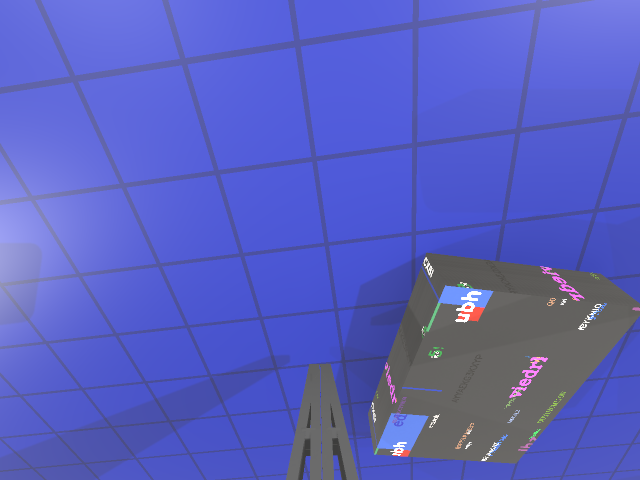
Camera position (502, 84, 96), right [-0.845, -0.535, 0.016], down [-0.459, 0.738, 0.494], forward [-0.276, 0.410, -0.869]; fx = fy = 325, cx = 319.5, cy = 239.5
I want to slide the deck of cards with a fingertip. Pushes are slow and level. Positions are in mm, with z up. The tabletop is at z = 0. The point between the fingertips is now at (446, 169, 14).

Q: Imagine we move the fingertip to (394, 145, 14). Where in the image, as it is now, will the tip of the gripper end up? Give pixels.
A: (467, 378)

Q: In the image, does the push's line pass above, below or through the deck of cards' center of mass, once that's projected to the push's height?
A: Through it

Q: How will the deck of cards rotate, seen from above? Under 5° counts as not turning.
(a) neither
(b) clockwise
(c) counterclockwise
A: a

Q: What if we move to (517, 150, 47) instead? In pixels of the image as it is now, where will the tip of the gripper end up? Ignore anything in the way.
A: (75, 327)

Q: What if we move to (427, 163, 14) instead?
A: (371, 375)
